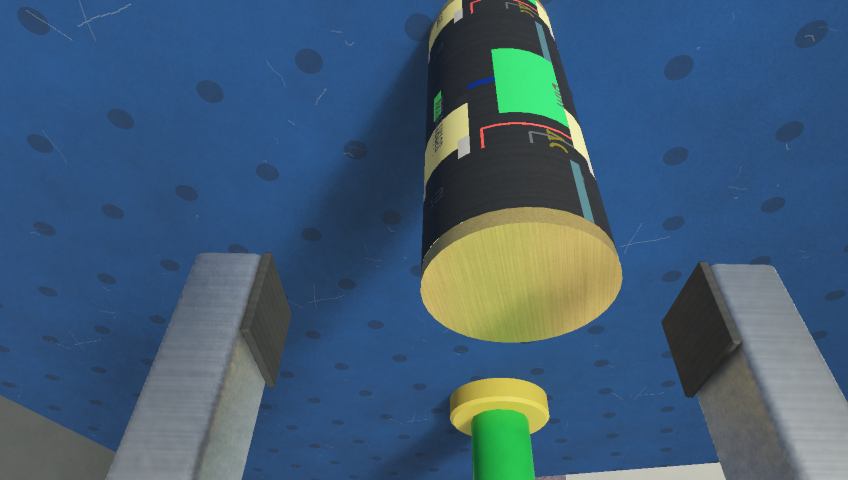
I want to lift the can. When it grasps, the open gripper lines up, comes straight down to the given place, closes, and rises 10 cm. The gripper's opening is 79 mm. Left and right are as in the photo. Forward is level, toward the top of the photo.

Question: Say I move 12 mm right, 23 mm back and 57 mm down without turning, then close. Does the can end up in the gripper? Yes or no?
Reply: Yes

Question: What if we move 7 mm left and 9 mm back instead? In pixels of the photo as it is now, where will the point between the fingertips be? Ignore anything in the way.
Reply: (441, 312)

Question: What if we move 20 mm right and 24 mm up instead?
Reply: (605, 403)

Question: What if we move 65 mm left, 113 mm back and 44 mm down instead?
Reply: (296, 364)

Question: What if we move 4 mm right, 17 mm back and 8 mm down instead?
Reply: (490, 305)

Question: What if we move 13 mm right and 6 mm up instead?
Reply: (547, 317)
